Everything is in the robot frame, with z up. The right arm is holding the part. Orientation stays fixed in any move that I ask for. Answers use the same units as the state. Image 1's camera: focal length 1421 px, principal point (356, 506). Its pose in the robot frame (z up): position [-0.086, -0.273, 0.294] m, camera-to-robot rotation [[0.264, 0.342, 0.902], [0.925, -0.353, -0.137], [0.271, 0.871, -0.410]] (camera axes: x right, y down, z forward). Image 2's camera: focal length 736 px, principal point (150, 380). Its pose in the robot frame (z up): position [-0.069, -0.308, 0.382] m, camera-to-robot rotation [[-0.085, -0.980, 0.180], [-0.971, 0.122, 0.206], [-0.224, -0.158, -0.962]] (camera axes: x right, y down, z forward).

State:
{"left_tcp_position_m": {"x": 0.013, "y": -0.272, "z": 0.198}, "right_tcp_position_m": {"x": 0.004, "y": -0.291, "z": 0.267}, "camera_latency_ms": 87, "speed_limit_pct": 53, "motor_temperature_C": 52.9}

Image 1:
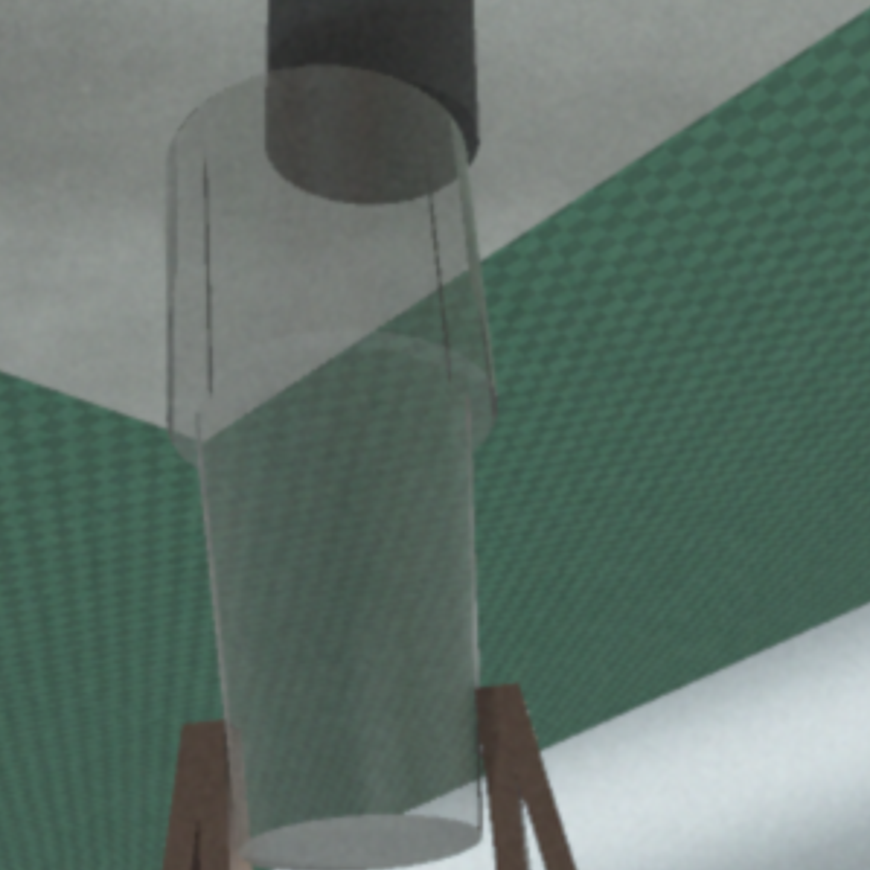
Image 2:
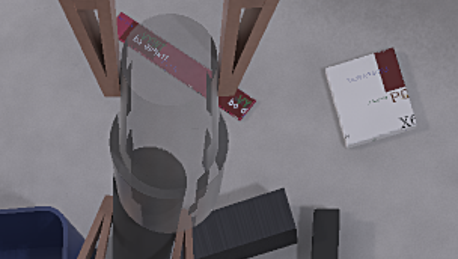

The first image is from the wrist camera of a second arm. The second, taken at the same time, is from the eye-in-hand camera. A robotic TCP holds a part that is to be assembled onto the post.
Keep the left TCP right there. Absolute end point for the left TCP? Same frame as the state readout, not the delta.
{"x": 0.013, "y": -0.272, "z": 0.198}
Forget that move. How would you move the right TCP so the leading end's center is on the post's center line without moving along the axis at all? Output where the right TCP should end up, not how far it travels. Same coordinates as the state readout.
{"x": 0.007, "y": -0.287, "z": 0.268}
